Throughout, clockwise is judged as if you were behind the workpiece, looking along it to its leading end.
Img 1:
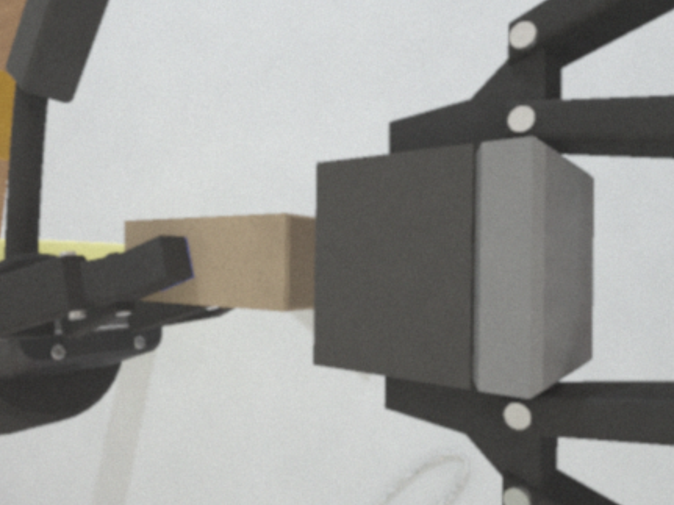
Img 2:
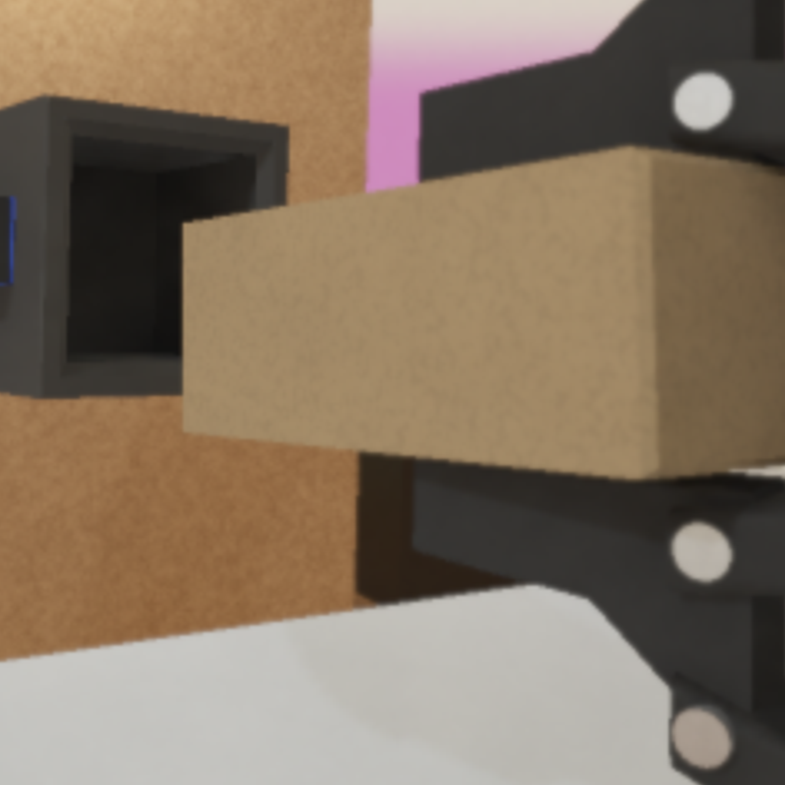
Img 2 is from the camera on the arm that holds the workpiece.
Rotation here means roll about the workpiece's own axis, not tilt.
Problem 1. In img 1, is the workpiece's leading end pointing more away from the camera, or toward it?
toward
